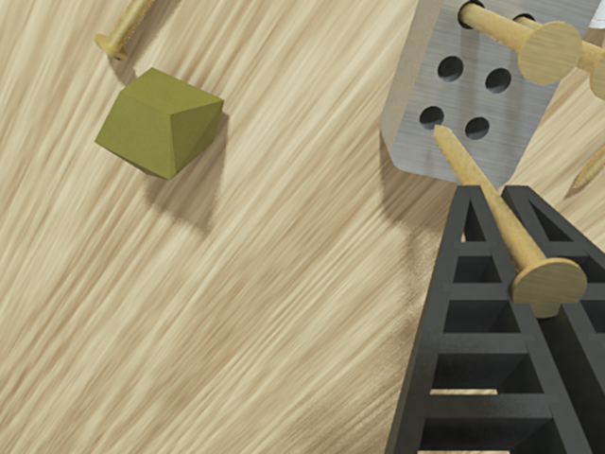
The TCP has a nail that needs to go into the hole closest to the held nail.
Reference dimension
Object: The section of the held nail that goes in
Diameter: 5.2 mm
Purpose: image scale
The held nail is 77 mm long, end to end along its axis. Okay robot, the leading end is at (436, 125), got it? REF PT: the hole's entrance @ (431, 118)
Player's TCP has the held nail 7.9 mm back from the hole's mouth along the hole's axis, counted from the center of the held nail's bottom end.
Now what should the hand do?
It's lined up and straight, so push it straight in.

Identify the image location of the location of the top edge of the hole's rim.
(433, 105)

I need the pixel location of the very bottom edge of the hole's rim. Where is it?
(429, 129)

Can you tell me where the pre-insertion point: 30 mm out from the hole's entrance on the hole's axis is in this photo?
(458, 156)

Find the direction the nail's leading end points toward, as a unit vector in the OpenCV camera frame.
[0.00, -0.52, 0.85]

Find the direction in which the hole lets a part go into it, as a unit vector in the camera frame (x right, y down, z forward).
[0.00, -0.53, 0.85]

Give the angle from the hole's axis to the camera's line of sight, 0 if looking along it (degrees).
23.8°

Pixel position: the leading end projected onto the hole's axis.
(437, 126)

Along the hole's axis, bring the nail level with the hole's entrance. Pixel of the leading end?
(430, 117)
